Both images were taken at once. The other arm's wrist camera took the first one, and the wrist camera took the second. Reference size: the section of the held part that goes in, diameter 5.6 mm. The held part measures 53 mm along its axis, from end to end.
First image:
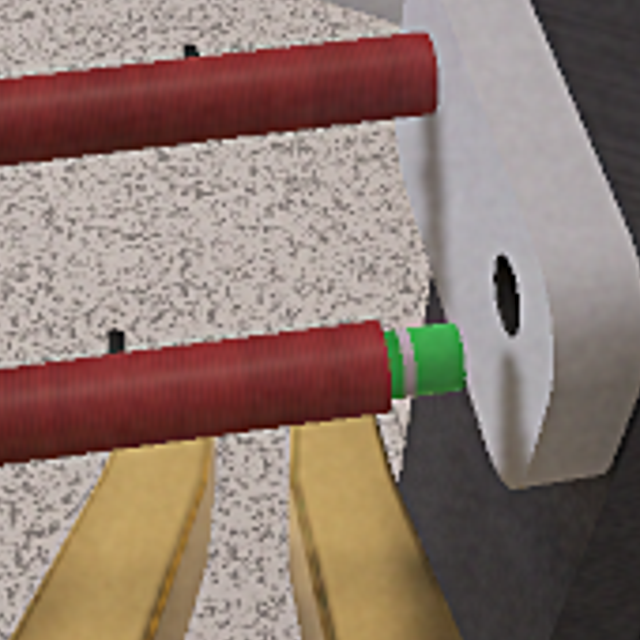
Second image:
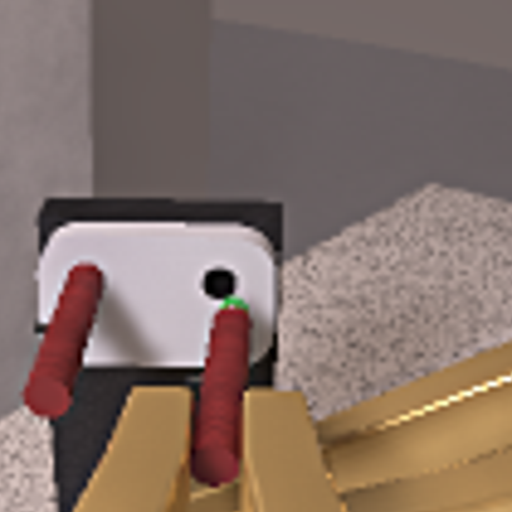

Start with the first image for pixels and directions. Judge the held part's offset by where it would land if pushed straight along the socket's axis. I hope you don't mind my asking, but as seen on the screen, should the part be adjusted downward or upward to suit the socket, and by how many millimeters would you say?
Upward, 4.3 mm
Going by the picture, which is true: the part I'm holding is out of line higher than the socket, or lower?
lower
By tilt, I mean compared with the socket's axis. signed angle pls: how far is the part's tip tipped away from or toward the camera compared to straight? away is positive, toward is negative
-2.9°
